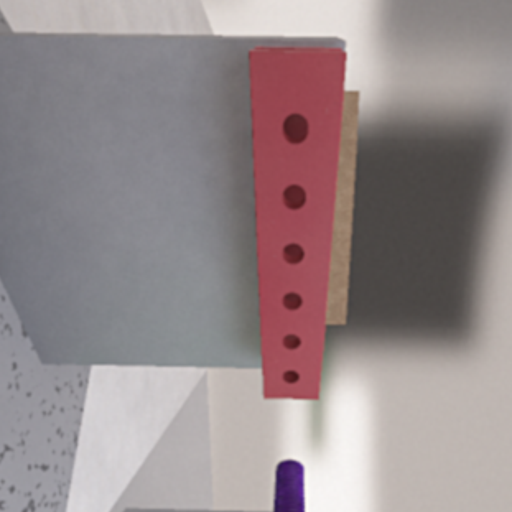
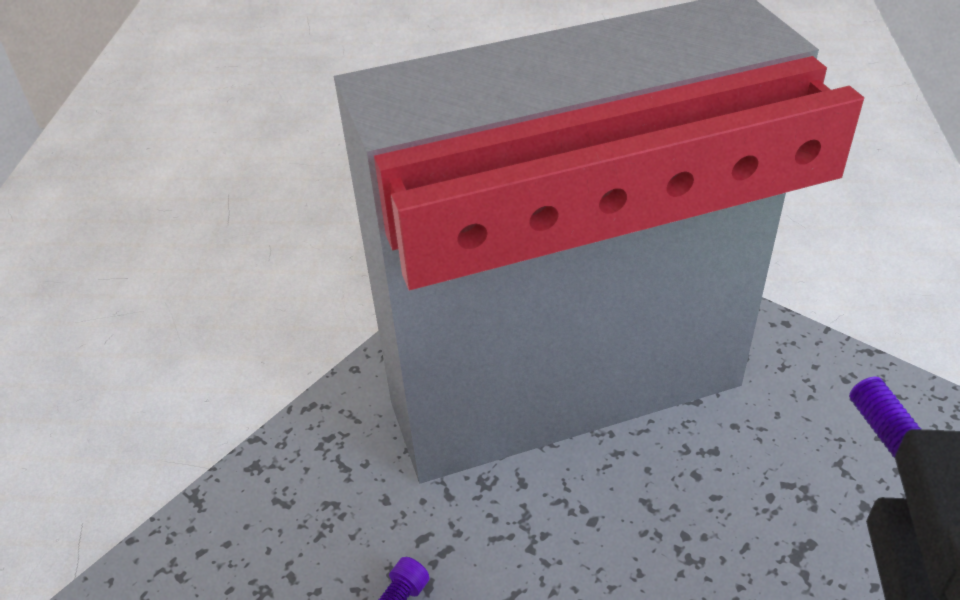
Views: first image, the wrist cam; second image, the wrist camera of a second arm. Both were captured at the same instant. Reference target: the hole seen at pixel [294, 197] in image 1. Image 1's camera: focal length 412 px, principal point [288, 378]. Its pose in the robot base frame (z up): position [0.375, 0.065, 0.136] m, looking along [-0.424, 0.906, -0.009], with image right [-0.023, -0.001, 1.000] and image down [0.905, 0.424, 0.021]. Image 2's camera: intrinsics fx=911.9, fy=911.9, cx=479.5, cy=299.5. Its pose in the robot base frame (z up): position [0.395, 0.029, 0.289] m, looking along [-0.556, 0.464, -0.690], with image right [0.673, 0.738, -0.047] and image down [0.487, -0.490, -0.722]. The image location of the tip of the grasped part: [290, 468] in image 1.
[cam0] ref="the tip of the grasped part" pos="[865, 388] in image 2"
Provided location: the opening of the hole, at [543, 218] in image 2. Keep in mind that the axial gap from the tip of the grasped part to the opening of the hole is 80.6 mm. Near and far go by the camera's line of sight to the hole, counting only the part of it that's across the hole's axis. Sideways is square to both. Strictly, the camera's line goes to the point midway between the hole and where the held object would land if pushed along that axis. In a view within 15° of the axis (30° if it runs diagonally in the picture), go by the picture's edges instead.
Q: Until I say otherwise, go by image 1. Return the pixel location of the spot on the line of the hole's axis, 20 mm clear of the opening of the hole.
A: [293, 218]
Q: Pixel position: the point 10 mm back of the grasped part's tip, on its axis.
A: [289, 500]
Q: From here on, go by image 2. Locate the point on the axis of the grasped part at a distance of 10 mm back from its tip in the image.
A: [892, 423]
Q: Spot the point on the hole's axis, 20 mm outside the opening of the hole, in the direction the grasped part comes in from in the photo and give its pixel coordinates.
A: [573, 264]
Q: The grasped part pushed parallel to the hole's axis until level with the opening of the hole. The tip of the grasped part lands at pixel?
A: [686, 181]
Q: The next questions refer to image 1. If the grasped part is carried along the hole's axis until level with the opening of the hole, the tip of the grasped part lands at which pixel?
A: [293, 305]
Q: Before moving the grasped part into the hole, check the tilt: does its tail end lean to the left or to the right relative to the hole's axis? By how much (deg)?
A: 0°
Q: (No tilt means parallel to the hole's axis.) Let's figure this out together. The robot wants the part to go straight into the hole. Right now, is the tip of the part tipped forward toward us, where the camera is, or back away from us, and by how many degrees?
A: Back away from us, 3 degrees.
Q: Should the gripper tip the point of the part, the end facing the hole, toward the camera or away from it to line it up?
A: Toward the camera
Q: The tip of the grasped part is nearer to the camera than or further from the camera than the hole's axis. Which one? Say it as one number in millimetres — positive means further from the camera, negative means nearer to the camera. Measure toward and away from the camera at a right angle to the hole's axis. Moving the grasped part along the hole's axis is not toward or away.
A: 42.3
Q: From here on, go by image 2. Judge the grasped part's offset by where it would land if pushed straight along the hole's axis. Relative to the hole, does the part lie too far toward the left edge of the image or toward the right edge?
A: It lies too far toward the right edge.
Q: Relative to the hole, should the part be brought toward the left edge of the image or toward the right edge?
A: It should be brought toward the left edge.
